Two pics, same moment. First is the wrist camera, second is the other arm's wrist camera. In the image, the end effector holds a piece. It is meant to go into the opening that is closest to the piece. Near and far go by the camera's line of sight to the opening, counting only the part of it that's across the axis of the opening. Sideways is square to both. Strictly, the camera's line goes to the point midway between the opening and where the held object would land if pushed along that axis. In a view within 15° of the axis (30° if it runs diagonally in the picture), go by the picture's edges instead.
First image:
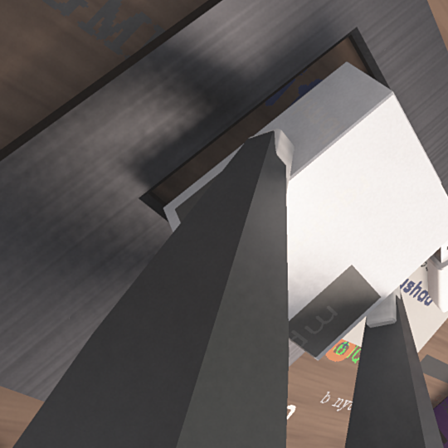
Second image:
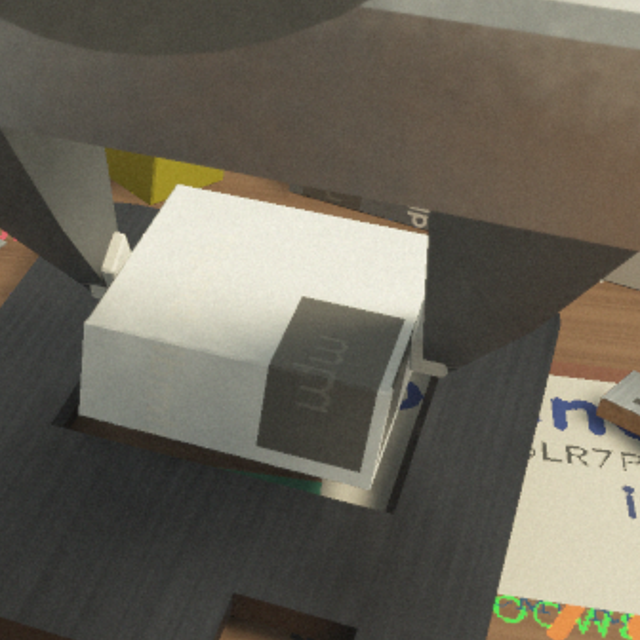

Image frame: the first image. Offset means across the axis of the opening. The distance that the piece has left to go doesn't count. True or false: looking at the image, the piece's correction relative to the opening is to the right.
True
